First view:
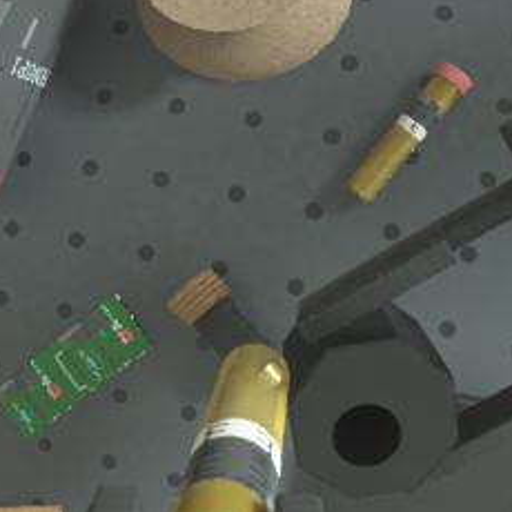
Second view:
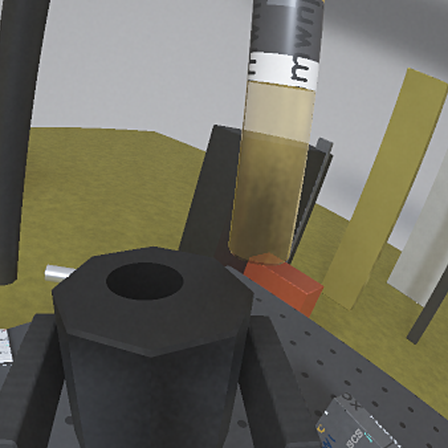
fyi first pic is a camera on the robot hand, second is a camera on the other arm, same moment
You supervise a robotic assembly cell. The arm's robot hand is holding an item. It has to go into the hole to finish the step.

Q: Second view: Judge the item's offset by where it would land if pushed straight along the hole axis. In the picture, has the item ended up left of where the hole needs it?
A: No
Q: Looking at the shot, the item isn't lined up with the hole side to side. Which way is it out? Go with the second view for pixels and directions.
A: Right
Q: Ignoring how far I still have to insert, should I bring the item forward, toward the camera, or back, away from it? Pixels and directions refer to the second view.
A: I should bring it forward.
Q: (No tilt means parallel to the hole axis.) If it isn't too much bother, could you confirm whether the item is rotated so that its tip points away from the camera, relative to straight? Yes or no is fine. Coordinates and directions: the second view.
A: No
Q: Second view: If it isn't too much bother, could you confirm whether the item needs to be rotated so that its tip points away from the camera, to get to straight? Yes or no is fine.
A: Yes
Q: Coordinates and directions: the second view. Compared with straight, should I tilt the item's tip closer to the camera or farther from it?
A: Farther from the camera.
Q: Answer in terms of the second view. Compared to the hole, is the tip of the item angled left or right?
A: Left.
